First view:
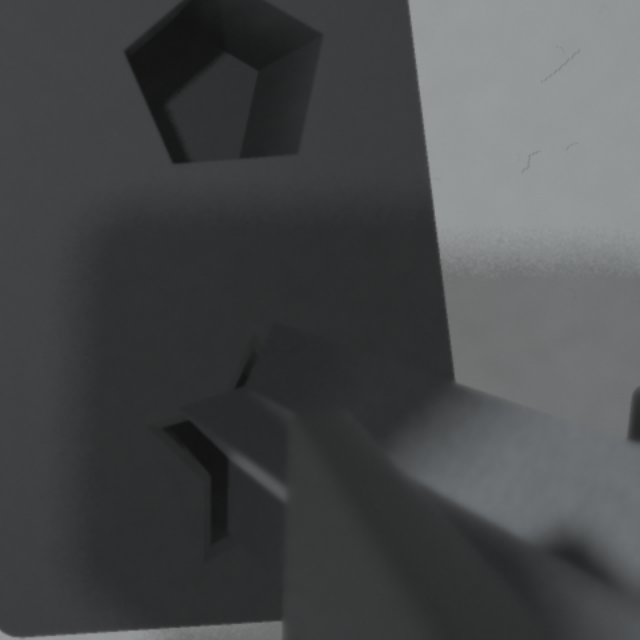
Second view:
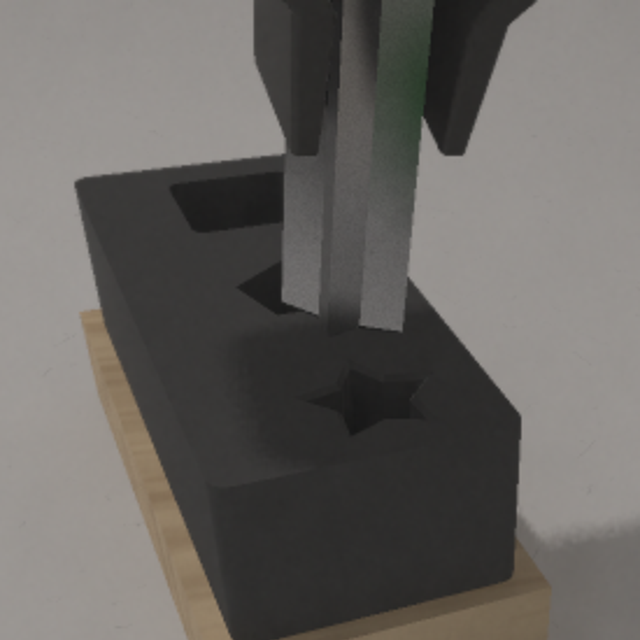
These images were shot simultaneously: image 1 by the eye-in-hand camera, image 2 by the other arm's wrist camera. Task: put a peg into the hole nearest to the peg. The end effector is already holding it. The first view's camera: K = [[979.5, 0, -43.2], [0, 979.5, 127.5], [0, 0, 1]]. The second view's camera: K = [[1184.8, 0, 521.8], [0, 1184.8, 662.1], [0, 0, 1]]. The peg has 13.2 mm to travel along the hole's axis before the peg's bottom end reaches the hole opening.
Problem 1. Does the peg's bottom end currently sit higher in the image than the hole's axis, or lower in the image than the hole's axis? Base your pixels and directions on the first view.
higher
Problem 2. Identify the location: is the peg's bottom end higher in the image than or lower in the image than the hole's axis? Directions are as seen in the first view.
higher
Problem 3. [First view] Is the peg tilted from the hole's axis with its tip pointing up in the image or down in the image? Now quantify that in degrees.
1.7° up
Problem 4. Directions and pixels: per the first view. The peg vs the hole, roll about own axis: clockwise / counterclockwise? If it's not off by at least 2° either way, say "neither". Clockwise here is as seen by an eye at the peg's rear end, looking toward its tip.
neither
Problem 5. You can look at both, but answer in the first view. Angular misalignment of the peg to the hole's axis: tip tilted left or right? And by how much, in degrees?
6.1° left
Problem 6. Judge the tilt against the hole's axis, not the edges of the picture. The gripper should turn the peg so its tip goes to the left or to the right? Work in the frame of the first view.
So the tip goes to the right.
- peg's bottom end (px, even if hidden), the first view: [279, 430]
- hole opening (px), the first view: [266, 456]
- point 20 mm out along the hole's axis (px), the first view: [324, 506]
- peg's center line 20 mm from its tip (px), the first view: [375, 489]
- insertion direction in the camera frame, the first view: [0.04, 0.09, 0.99]
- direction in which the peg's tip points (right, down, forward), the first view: [-0.07, 0.06, 1.00]
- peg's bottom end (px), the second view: [347, 314]
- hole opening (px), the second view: [371, 396]
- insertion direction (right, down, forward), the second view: [-0.05, 0.72, 0.69]
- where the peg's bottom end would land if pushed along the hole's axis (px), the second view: [352, 381]
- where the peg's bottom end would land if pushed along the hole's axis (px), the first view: [245, 406]
